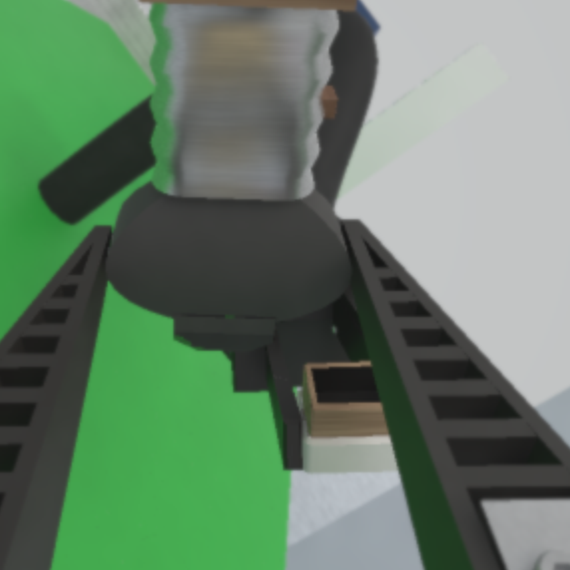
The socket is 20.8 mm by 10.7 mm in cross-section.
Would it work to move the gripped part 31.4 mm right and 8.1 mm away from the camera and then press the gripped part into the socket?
Not yet. Swing the gripped part's rear end 4 deg left, pivoting on its leading end. Then make that move, and guide it straight in.

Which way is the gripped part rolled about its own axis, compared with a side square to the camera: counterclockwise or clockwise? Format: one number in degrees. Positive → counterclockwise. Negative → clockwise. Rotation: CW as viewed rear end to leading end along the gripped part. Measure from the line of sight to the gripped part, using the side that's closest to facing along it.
+3

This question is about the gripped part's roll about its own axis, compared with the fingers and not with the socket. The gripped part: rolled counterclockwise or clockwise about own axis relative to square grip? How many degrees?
0 deg

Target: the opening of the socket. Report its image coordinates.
(357, 383)

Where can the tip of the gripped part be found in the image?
(221, 341)

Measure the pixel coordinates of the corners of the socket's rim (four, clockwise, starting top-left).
(310, 367), (394, 365), (407, 401), (317, 404)

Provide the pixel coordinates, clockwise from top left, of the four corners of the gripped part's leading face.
(197, 331), (245, 333), (246, 351), (196, 350)

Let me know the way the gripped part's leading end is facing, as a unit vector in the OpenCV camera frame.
[-0.04, 0.84, 0.54]

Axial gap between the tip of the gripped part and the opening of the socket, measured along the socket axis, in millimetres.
18.7 mm

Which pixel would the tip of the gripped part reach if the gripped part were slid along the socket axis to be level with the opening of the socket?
(223, 396)

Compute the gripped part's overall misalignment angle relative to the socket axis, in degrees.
4 deg
